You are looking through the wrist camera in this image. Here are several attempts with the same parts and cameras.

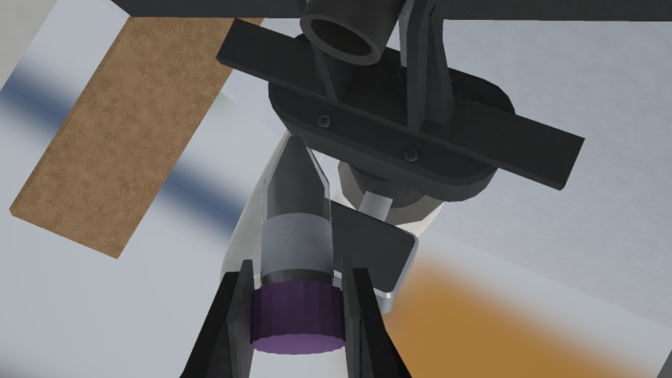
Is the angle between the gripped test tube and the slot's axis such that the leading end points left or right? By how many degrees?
left, 21°
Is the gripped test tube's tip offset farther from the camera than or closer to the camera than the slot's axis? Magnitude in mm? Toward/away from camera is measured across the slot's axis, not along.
0.0 mm
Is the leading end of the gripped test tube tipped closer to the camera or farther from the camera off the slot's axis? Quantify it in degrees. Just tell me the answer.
farther, 27°

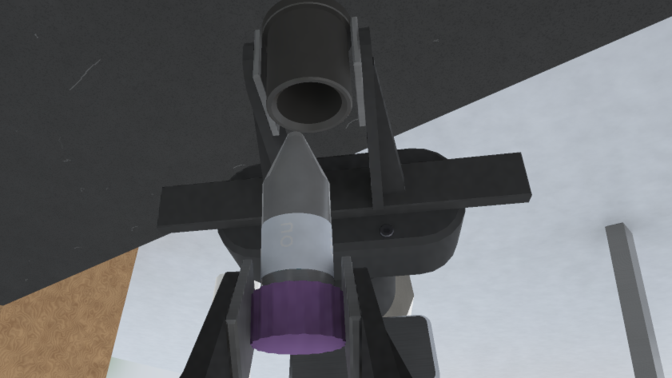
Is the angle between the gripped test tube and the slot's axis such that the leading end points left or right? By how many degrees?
0°
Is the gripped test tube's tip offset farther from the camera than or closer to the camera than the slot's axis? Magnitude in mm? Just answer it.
closer, 0.8 mm
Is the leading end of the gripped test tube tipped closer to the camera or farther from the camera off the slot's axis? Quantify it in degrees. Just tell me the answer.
closer, 1°

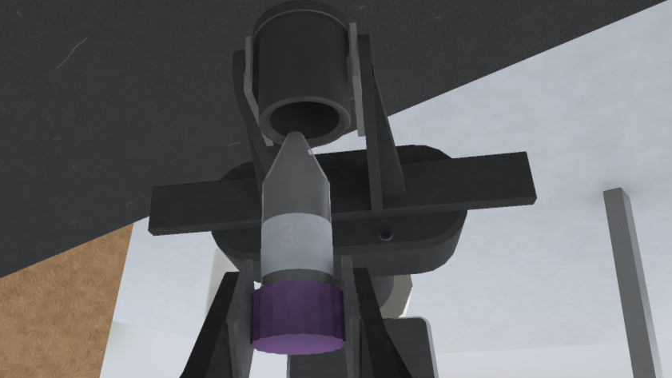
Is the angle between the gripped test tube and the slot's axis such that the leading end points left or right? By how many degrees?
0°
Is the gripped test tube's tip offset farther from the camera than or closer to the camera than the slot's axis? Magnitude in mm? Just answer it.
farther, 3.9 mm
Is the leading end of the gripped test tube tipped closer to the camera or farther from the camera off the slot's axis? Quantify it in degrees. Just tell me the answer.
farther, 3°
